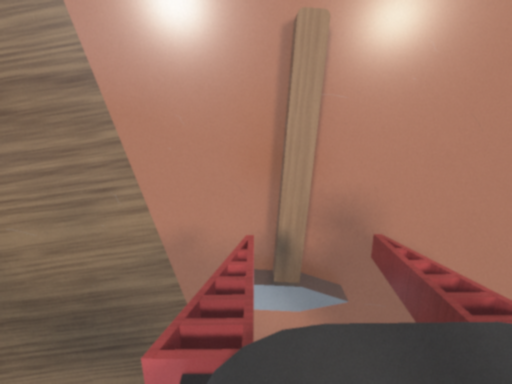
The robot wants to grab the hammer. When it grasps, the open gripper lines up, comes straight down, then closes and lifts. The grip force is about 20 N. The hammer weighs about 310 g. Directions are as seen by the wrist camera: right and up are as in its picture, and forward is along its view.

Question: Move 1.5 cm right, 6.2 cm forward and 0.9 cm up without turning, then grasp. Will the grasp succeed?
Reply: No.

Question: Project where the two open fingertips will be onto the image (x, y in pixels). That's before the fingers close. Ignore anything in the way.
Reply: [274, 218] and [358, 217]

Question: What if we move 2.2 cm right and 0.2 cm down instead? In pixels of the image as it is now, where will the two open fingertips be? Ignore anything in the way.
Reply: [297, 250] and [416, 249]

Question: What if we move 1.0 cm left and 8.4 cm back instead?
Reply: [205, 320] and [482, 317]

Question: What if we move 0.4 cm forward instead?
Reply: [254, 245] and [369, 244]

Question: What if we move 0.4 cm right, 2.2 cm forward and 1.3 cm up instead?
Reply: [261, 218] and [364, 217]
